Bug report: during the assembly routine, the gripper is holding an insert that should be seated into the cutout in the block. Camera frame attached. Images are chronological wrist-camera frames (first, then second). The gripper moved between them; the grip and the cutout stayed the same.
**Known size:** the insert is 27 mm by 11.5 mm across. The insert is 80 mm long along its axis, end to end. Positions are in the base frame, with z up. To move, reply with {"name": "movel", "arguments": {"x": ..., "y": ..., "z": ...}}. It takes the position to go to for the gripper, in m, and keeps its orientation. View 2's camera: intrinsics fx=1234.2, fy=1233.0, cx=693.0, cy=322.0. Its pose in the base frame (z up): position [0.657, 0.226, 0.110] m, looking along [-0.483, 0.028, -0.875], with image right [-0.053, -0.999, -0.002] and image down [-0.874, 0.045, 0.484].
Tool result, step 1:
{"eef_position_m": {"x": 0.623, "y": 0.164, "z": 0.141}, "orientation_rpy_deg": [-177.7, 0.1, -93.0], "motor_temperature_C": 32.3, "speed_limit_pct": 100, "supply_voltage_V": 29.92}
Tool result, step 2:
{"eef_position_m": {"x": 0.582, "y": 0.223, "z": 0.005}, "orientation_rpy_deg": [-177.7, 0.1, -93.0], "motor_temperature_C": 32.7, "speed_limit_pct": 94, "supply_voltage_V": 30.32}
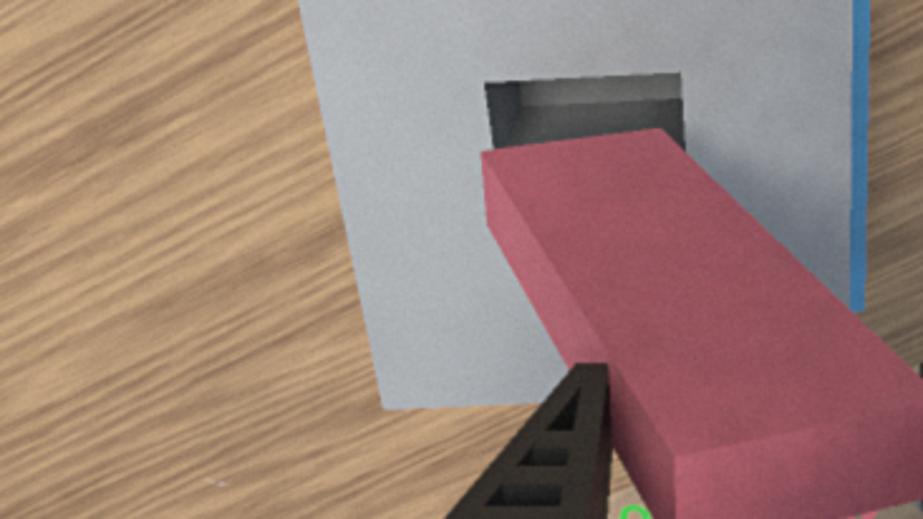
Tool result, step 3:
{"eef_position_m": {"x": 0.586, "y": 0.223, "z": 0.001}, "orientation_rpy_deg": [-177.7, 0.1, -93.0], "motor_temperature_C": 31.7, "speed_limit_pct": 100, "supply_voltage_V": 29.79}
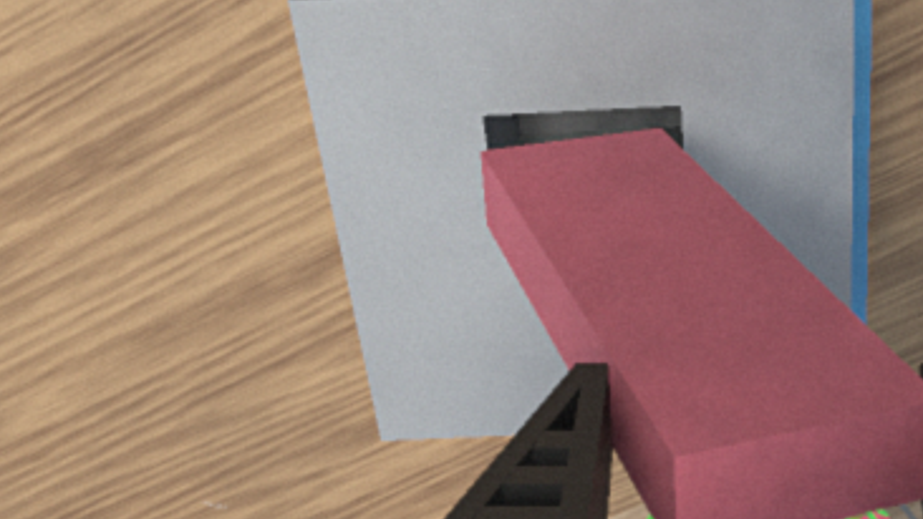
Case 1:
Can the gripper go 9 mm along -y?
{"name": "movel", "arguments": {"x": 0.586, "y": 0.214, "z": 0.001}}
